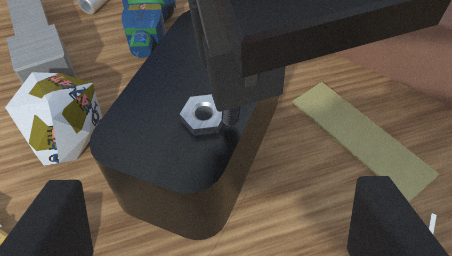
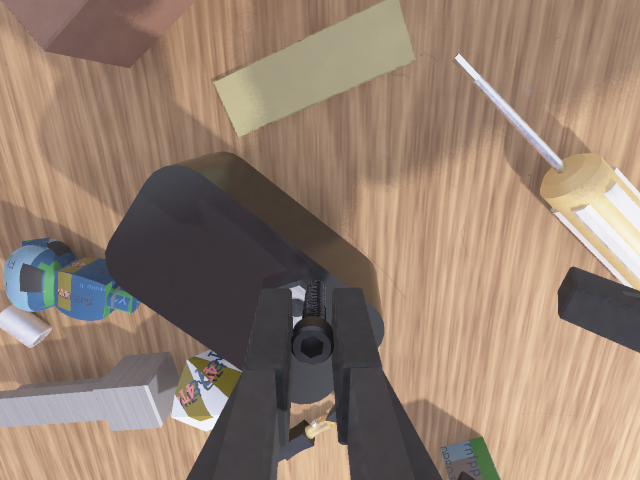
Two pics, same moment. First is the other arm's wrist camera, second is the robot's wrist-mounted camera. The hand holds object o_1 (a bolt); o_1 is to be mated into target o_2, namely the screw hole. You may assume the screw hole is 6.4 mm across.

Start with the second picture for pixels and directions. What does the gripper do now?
Swing the bolt's back end 3° left and 5° farther from the camera, pivoting on its tip. Move the bolt 4.4 mm left and 8.9 mm farther from the camera. Then push it straight in.

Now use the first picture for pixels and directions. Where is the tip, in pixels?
[230, 119]

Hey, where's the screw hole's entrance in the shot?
[203, 111]

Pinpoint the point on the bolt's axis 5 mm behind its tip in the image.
[231, 110]

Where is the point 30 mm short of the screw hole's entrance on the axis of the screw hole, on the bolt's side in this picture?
[196, 45]

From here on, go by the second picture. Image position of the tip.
[316, 288]

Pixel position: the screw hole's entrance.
[295, 309]

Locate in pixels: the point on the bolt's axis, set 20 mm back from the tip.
[313, 320]

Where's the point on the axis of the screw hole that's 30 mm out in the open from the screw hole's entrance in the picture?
[276, 377]

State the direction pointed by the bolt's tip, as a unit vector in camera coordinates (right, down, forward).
[0.02, -0.26, 0.97]

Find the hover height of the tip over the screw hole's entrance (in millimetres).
0.4

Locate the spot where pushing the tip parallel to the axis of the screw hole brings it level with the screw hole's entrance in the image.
[316, 287]

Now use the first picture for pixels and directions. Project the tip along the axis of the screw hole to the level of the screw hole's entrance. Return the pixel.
[230, 119]
